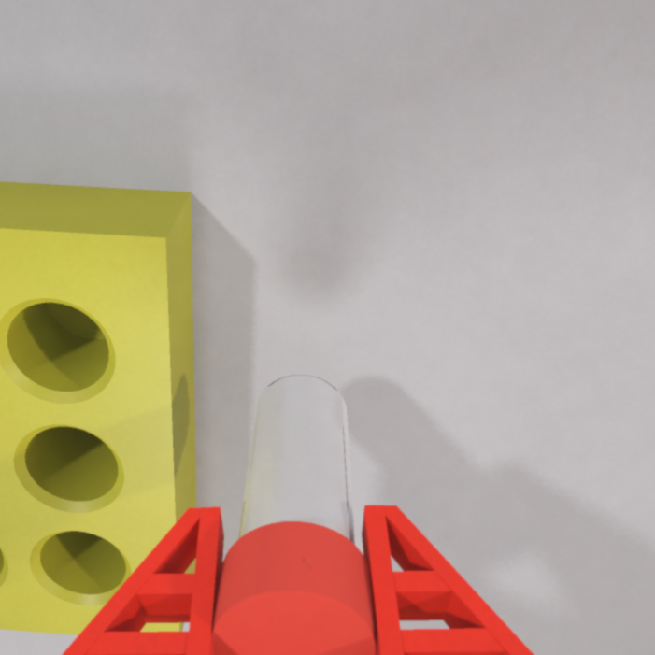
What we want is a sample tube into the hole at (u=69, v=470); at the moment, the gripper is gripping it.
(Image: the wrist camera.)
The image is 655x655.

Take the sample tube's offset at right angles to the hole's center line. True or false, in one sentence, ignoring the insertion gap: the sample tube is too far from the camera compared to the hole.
False, it is not too far from the camera.
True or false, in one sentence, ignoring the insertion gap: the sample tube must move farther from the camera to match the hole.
True, it must move farther from the camera.
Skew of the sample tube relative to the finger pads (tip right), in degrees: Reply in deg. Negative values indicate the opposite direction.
2
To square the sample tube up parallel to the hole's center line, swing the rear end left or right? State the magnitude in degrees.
Left, 1 degree
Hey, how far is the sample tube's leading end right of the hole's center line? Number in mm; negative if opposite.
34
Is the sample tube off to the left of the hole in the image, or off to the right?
It's off to the right.
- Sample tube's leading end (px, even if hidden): (301, 409)
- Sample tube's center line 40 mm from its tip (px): (293, 620)
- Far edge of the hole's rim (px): (61, 504)
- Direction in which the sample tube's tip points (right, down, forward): [0.05, -0.45, 0.89]
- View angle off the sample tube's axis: 35 degrees
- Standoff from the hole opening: 1 mm
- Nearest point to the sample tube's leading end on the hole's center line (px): (66, 475)
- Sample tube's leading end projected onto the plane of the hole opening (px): (301, 404)
